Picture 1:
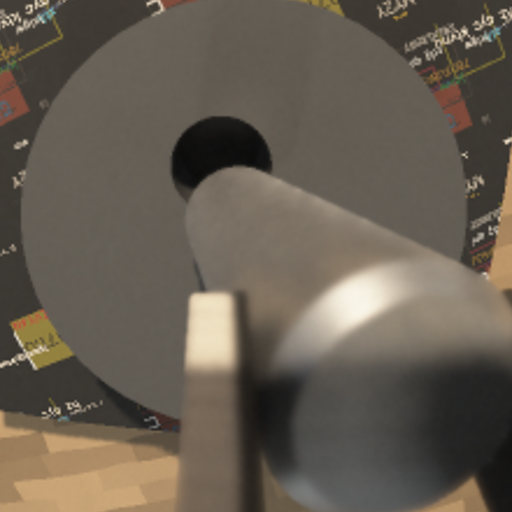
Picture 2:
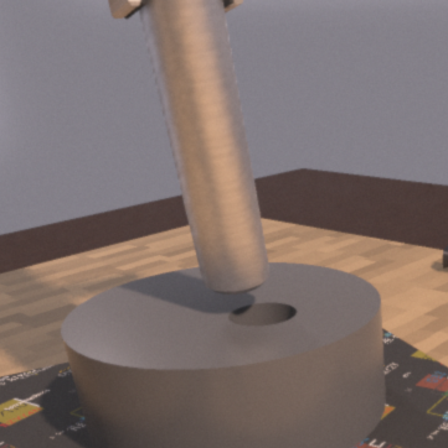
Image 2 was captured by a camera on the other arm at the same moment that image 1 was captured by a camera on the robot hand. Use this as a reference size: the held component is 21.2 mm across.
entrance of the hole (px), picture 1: (221,166)
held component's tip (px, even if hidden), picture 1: (237,218)
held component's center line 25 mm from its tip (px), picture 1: (259,242)
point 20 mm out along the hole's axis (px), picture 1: (223,185)
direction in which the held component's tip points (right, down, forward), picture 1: [-0.08, -0.09, 0.99]
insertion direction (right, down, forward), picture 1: [0.02, -0.19, 0.98]
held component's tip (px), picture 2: (237,282)
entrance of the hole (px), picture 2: (262,313)
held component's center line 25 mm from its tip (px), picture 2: (221,205)
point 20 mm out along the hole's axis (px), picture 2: (254,251)
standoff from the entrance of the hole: 9 mm
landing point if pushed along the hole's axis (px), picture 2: (241,308)
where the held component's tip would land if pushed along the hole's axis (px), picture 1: (235,207)
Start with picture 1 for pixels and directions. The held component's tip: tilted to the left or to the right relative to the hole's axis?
left
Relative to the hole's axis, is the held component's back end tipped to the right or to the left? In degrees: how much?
6° right
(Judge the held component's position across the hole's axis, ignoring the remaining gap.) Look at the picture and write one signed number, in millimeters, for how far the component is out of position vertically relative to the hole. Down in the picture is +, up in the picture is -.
+9 mm
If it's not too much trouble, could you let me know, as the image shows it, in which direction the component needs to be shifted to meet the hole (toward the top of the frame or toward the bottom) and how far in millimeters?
Toward the top of the frame, 9 mm
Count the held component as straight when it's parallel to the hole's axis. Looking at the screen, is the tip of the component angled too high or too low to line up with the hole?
Too low
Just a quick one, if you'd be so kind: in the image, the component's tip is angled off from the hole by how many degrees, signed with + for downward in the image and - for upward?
+6°
